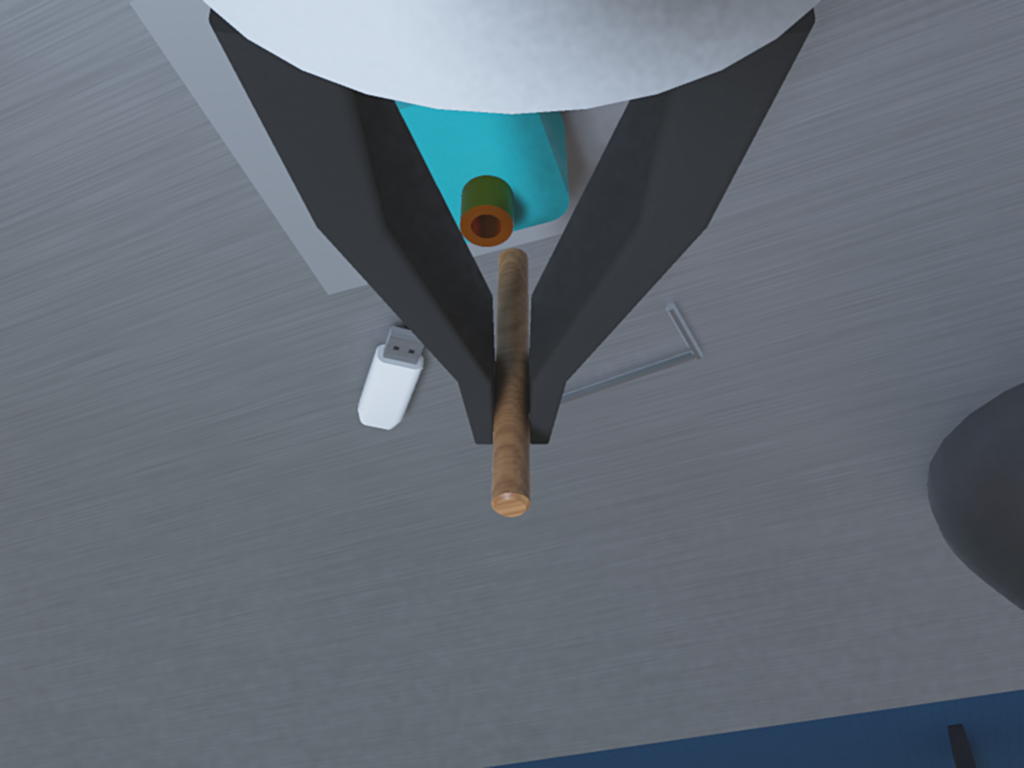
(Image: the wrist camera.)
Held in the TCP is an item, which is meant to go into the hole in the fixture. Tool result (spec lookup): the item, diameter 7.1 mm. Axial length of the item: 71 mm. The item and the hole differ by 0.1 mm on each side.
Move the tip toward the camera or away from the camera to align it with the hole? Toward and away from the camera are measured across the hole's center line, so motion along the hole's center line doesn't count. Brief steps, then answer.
Tip at [513, 257], hole at [486, 226]
Gap along the axis ≈ 7.5 mm
Pushed straight in, it lands at [513, 236]
Its miss has a component of 9.7 px away from the camera
Scale that way ≈ 3.28 px/mm
Offset = 9.7 / 3.28 = 3.0 mm
=> Toward
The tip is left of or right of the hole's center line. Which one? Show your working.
Tip at [513, 257], hole at [486, 226]
Gap along the axis ≈ 7.5 mm
Pushed straight in, it lands at [513, 236]
Its miss has a component of 26.9 px right
Scale that way ≈ 4.21 px/mm
Offset = 26.9 / 4.21 = 6.4 mm
=> Right
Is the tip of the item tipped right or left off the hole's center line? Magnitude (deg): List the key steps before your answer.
Tip at [513, 257]
50 mm back along its center line: [511, 419]
If it were straight, that would be at [513, 427]
The difference has a component of 2.1 px left
At about 5.09 px/mm, that's 2.1 / 5.09 = 0.4 mm
Its tail end leans asin(0.4 / 50) = 0° that way
=> 0°
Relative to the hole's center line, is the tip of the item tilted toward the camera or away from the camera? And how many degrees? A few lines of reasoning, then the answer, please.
If it were straight, the item would be seen about 41° from end-on
It's seen about 39° from end-on
Its tail end leans 41 - 39 = 2° toward the camera, so its tip points away from the camera
=> 2° away
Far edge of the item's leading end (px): [513, 266]
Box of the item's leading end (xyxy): [501, 248, 524, 266]
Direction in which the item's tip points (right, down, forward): [0.01, -0.73, 0.69]
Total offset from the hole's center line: 7.0 mm
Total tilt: 3°
